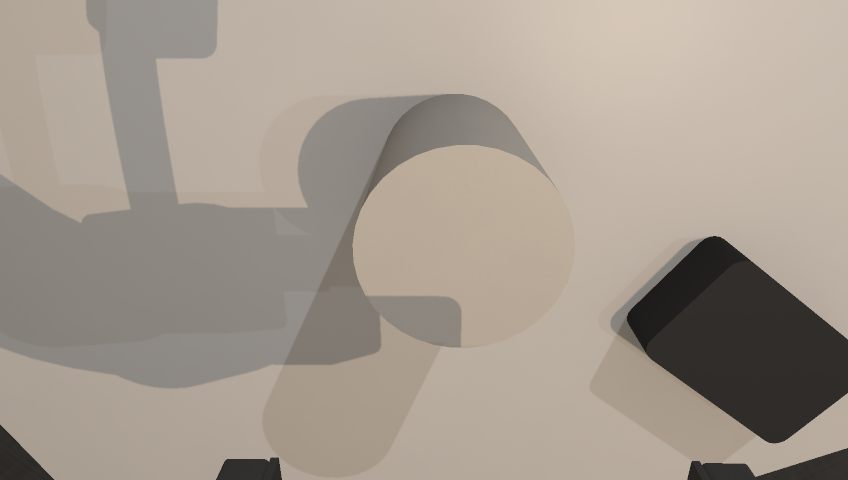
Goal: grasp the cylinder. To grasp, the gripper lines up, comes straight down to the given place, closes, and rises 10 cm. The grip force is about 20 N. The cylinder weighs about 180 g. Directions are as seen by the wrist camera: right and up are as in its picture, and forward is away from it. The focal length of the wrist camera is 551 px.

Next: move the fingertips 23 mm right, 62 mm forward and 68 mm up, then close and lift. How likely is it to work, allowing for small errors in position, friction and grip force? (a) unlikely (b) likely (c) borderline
a

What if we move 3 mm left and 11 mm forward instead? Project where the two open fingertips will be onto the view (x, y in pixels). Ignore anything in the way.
(282, 453) and (653, 457)

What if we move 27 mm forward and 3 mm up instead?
(308, 419) and (636, 421)

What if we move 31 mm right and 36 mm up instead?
(424, 305) and (831, 306)

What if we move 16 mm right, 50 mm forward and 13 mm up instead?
(377, 361) and (660, 362)

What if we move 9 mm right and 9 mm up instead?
(323, 431) and (729, 434)

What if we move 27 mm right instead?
(409, 473) and (816, 477)

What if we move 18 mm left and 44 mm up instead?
(198, 266) and (601, 267)

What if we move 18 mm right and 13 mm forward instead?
(372, 449) and (737, 452)
